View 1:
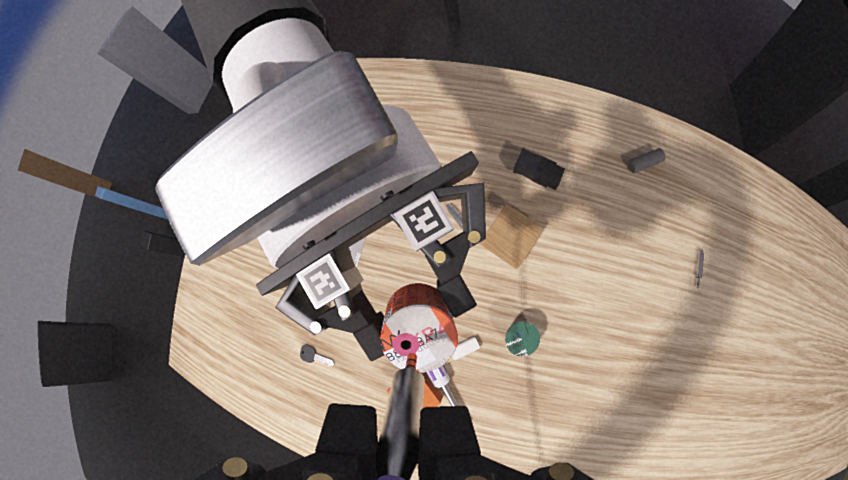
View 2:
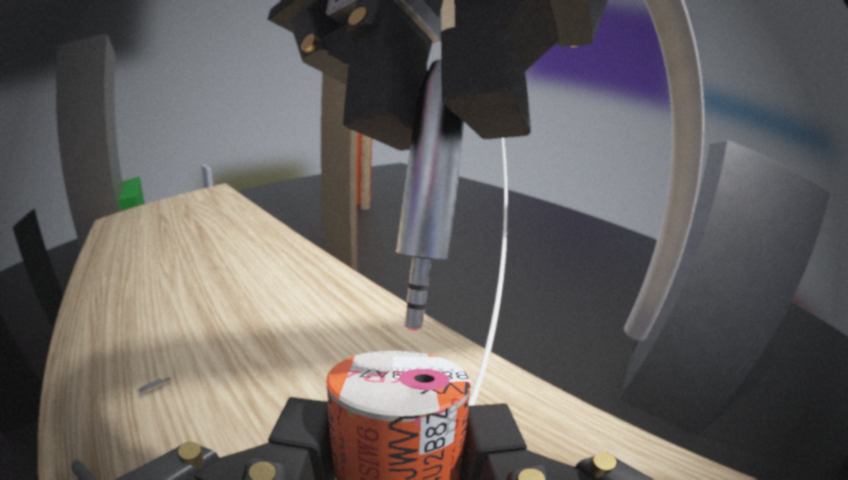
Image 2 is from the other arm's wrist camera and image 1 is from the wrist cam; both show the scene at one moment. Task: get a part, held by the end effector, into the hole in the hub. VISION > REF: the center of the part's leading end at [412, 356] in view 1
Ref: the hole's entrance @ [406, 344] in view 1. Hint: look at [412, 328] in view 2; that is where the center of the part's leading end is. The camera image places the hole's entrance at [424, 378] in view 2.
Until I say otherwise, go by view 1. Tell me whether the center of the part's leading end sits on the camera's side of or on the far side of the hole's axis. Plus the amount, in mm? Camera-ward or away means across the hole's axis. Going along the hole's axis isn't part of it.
Camera's side, 1.3 mm

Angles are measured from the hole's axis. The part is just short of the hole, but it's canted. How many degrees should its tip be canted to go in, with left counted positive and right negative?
+5°

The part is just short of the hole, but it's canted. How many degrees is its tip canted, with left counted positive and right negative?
-5°

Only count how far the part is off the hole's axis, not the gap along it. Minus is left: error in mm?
2.3 mm

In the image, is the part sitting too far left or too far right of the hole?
Right
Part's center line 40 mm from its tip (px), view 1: [398, 444]
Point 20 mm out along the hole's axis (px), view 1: [405, 375]
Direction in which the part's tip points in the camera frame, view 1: [0.06, -0.22, 0.97]
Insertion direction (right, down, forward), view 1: [-0.03, -0.20, 0.98]
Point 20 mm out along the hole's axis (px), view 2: [429, 278]
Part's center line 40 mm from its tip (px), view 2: [439, 117]
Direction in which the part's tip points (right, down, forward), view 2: [-0.13, 0.99, 0.06]
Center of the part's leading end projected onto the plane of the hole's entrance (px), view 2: [411, 378]
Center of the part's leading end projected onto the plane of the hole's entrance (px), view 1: [412, 341]

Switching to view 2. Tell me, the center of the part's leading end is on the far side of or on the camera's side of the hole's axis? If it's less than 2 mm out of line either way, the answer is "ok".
ok
